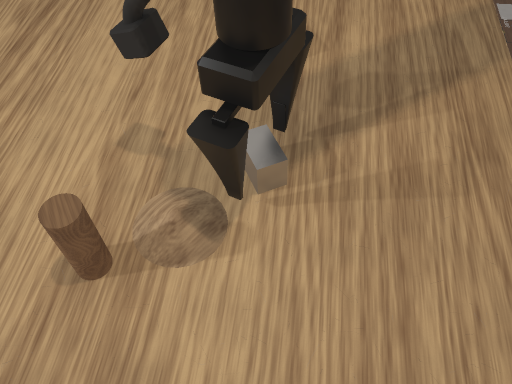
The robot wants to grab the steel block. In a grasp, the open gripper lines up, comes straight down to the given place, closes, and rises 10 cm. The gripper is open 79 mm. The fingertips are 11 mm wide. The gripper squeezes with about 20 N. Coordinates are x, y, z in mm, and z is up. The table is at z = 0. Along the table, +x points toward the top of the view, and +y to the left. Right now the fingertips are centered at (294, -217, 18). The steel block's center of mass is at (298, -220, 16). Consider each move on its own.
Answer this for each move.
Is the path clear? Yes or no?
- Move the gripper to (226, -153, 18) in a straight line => No
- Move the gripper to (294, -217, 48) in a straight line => Yes
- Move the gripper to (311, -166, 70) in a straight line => Yes
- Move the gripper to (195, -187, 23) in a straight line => No
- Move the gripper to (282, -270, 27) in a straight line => Yes
